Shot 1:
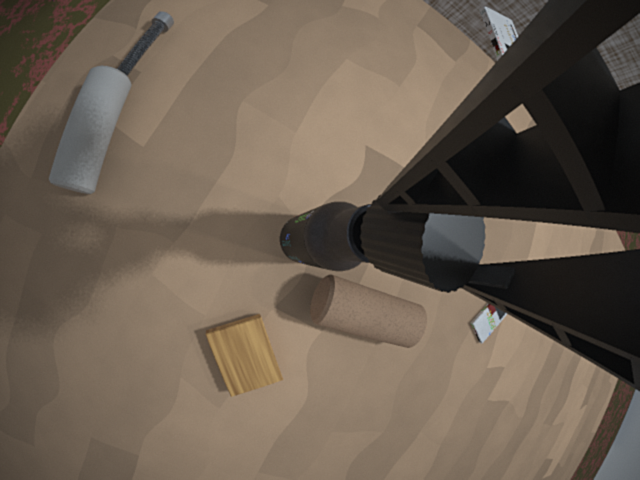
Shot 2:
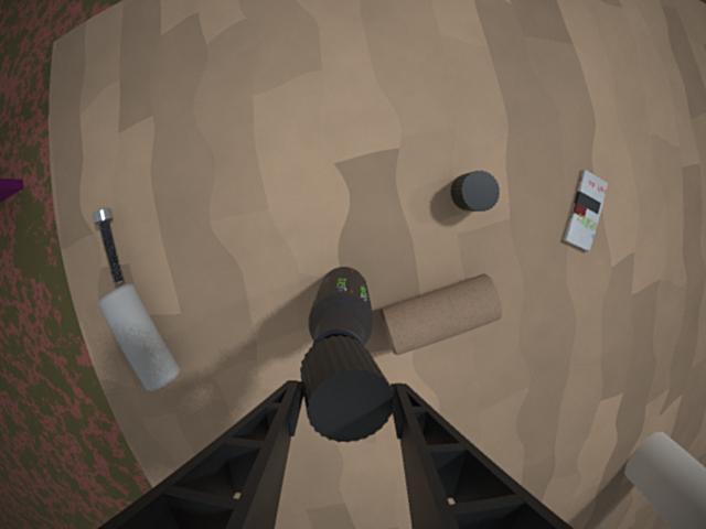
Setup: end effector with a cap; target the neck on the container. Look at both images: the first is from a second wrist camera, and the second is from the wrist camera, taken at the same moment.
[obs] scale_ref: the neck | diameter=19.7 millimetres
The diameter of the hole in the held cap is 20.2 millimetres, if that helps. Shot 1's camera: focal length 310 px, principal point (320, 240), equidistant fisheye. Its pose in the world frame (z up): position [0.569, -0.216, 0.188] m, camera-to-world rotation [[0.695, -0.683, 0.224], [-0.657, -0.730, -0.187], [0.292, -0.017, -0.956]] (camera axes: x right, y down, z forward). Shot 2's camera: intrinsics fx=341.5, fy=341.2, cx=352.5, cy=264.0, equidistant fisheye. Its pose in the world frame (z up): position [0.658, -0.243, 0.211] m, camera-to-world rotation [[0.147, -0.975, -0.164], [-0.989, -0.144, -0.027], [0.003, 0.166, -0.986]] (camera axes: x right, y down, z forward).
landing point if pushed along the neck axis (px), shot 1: (375, 233)
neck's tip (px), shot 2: (338, 353)
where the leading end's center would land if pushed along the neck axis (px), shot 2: (338, 353)
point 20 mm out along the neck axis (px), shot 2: (335, 380)
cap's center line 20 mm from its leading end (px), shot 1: (446, 240)
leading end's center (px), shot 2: (336, 369)
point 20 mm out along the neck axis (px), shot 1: (408, 230)
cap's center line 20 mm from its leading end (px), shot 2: (349, 401)
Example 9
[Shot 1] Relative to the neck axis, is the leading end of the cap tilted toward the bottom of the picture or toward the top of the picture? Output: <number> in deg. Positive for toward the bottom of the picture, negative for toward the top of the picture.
-9
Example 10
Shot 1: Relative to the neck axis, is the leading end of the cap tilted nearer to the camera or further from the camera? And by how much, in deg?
nearer, 9°
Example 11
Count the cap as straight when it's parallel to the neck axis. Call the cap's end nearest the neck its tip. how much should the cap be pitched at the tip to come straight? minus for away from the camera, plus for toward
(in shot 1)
-9°
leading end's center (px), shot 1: (394, 231)
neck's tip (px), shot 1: (375, 233)
